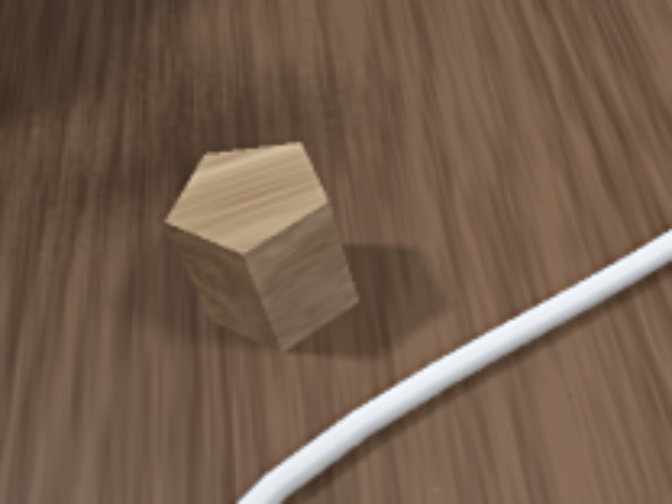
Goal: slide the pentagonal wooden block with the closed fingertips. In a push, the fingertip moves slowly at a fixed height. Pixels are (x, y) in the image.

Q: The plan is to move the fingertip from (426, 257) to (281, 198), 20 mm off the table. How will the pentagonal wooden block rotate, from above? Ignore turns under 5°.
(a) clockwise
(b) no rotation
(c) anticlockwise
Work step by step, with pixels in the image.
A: In the image, it goes mostly left.
The center of mass is at (268, 245). Projected to the push's height, it's at (264, 236).
The push's line passes above the center of mass.
Pushing left, above the center of mass, turns it counterclockwise.
Answer: c
